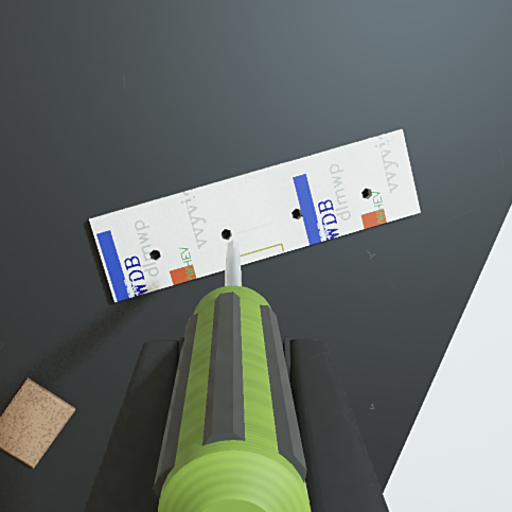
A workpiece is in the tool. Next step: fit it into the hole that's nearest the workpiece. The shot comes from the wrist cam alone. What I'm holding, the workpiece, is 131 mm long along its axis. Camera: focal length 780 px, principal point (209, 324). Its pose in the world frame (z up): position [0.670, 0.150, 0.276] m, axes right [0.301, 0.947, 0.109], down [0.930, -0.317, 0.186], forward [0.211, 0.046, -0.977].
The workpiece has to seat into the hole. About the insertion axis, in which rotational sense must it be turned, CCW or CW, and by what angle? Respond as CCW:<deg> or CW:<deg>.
CCW:14.5
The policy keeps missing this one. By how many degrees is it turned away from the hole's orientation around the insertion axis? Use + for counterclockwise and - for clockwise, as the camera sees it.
-14.5°
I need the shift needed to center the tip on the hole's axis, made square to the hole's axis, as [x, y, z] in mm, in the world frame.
[0.9, 3.2, 0.0]
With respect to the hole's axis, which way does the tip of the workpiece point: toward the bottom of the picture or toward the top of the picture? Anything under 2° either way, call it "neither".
up
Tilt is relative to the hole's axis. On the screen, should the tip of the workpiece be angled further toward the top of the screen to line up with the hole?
No
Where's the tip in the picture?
(233, 246)
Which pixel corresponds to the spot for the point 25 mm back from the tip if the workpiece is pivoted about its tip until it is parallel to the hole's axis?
(249, 256)
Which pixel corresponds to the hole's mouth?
(226, 234)
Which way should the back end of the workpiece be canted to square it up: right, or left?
It should be canted right.
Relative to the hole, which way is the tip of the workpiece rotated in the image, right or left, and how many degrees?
Right, 7.8 degrees
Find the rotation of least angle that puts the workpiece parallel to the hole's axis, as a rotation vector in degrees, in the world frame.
[-9, -3, 0]
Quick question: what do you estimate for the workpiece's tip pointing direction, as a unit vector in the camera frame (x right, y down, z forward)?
[0.03, -0.28, 0.96]
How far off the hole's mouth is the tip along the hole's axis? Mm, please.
Unclear when looking along the axis: roughly 21 to 44 mm. A look from the side would settle it.
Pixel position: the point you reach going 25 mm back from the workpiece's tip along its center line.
(233, 268)
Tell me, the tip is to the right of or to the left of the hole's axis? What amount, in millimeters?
left, 3.3 mm
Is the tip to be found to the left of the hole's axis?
yes
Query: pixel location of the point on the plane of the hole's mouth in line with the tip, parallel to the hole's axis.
(215, 235)
